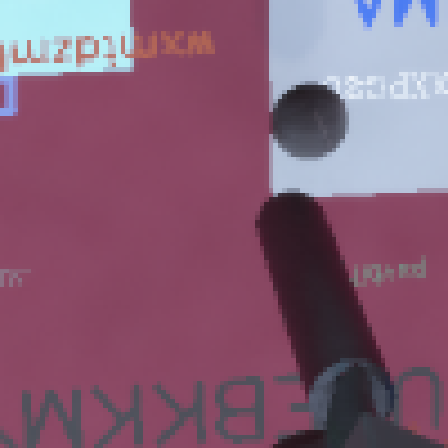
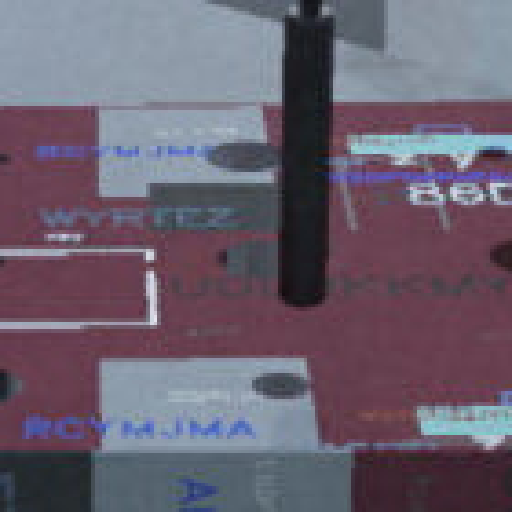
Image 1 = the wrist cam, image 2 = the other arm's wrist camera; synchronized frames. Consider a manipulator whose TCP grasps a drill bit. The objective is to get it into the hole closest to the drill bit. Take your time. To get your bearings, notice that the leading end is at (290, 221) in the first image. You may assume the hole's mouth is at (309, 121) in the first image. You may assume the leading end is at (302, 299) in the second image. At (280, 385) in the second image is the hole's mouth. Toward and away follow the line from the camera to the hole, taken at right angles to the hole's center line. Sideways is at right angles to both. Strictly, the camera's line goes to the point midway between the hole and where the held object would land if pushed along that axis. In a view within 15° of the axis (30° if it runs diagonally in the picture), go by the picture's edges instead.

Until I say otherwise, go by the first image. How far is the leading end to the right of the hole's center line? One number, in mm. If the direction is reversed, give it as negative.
-4.7

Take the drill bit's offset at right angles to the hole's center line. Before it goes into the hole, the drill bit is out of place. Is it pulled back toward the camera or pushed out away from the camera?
Pushed out

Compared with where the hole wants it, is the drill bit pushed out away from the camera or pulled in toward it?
Pushed out

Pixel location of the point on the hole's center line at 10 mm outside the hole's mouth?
(325, 156)

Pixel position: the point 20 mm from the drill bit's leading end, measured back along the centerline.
(321, 310)

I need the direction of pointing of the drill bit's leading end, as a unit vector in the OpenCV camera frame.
[-0.03, -0.33, 0.94]

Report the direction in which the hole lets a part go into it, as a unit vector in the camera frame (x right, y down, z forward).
[-0.03, -0.33, 0.94]

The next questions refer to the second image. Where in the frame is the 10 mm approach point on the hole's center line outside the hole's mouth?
(282, 309)

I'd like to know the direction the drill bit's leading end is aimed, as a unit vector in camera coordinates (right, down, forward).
[0.04, 0.92, 0.40]

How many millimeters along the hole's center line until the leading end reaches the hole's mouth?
8.3 mm

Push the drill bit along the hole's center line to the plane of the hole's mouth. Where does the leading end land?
(300, 361)

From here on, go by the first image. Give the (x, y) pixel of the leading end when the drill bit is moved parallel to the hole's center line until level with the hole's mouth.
(279, 190)
